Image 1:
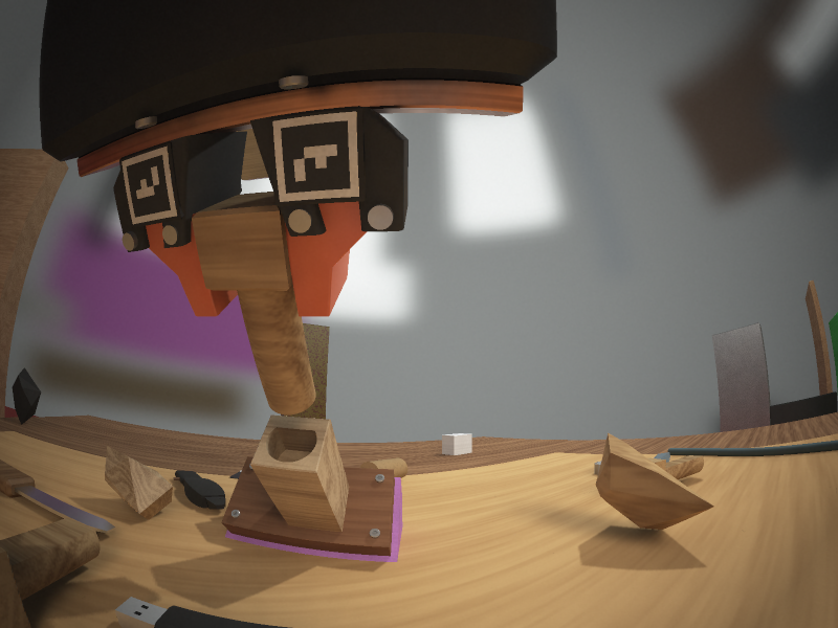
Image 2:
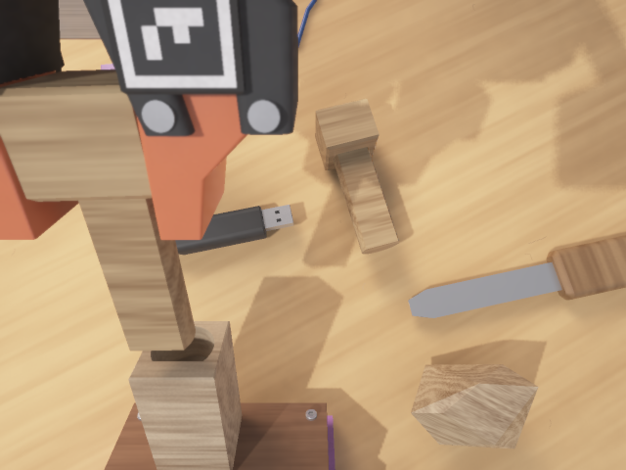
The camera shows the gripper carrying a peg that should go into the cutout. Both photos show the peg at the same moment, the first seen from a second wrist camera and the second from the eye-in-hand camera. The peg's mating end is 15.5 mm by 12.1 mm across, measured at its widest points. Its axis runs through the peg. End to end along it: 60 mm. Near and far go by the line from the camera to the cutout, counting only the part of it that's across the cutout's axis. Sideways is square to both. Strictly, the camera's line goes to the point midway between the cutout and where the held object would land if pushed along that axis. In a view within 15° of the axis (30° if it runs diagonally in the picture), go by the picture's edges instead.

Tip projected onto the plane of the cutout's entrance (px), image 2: (171, 370)
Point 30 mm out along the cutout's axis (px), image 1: (264, 366)

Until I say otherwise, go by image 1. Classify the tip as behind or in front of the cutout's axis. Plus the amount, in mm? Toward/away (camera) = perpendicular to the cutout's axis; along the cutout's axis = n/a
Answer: 6.8 mm behind

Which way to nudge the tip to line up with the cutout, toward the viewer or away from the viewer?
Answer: Toward

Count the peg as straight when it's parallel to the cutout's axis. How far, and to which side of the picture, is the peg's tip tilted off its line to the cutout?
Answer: 2° to the left

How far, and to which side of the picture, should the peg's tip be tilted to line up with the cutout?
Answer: 2° to the right
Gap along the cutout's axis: 11.5 mm
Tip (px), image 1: (291, 397)
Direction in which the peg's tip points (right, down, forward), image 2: [0.03, 0.87, 0.49]
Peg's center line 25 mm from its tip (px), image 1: (274, 328)
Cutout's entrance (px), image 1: (291, 440)

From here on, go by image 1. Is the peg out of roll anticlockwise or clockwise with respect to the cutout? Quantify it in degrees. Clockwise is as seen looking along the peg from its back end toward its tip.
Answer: 0°

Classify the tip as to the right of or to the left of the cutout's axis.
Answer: Right

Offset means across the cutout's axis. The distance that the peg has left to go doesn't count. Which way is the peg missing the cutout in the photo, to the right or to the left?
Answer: It's missing it to the right.
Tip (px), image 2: (163, 337)
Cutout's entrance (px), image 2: (183, 347)
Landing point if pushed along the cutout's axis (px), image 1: (299, 422)
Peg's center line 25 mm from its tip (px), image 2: (138, 249)

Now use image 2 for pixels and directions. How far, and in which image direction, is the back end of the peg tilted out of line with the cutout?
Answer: 2° to the left

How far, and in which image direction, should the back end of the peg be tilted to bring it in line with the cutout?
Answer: 2° to the right
